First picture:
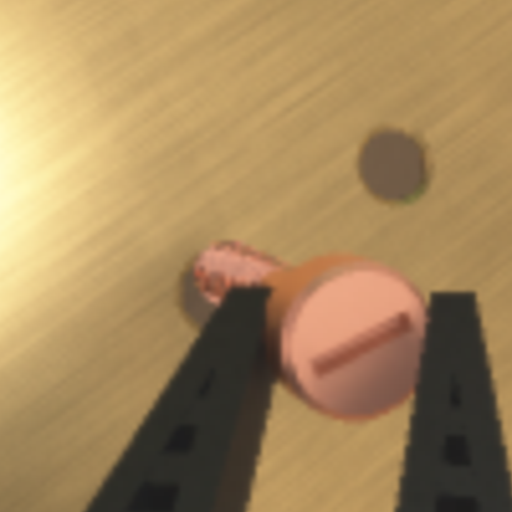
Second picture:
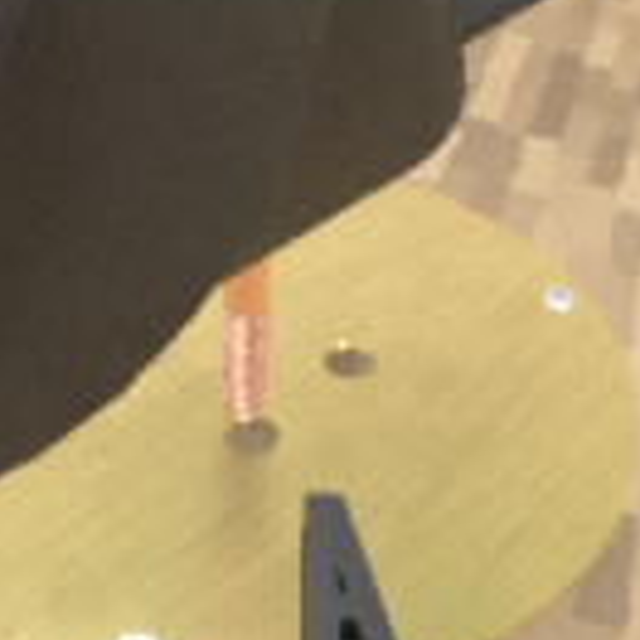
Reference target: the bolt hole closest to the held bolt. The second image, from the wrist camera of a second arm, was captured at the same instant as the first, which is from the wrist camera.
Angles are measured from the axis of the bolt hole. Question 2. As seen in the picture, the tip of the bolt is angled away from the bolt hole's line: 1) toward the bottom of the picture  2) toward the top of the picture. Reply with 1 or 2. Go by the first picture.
2

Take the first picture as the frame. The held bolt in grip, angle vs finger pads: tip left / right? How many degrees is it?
29° left

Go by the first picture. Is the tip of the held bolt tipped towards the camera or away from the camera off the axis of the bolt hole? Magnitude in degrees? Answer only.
2° away

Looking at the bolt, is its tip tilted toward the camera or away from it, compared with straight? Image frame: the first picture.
away

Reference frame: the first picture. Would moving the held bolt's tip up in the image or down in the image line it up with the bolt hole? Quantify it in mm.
2.7 mm down
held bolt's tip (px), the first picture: (226, 271)
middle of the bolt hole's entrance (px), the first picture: (218, 293)
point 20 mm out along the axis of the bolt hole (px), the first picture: (269, 295)
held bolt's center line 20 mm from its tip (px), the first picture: (272, 296)
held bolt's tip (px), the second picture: (243, 401)
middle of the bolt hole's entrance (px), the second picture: (250, 434)
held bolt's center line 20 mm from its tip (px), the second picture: (245, 323)
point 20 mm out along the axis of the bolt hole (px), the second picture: (252, 347)
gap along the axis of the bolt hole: 5.5 mm
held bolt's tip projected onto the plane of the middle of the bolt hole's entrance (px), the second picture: (243, 424)
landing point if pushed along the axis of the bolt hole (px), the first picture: (213, 271)
